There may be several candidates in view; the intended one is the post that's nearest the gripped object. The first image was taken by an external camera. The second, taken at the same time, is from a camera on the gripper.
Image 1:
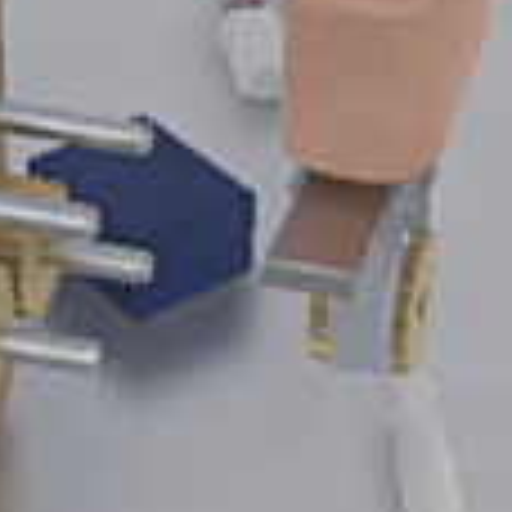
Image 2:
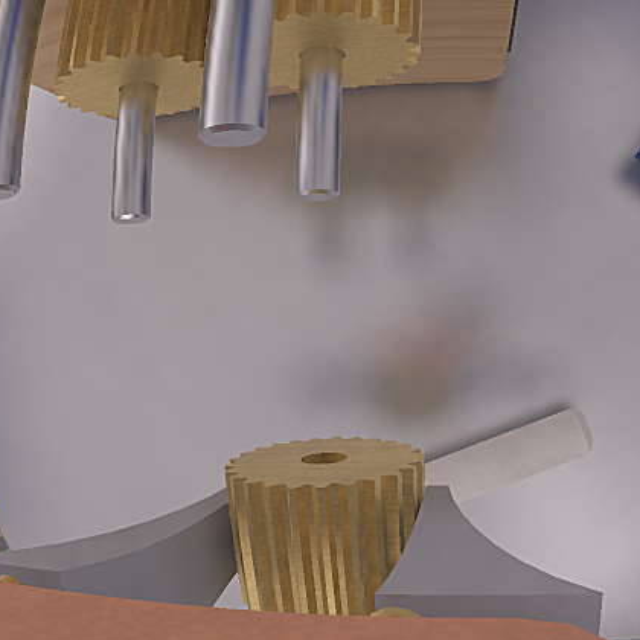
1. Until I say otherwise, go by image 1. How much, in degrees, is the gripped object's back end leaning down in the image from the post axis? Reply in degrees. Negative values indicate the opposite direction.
0
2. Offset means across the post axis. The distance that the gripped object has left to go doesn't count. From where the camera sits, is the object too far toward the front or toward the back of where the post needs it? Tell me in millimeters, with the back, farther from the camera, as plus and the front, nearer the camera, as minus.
-1.0 mm
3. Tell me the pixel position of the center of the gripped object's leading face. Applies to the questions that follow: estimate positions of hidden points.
(325, 286)
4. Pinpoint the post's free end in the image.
(148, 268)
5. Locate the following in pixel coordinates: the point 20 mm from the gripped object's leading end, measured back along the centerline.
(417, 303)
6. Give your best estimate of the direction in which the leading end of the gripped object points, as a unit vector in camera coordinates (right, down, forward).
[-0.97, -0.14, 0.19]
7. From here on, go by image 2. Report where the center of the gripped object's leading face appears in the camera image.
(323, 458)
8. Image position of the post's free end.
(316, 197)
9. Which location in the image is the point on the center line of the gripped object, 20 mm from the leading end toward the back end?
(333, 579)
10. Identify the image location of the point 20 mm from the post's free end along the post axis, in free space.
(317, 329)
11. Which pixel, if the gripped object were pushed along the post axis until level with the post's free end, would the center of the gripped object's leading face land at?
(317, 193)
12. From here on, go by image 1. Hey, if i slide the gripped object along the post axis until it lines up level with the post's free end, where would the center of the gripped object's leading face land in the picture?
(149, 256)
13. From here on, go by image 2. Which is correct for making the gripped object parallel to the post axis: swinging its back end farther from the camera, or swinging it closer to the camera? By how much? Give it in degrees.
0°
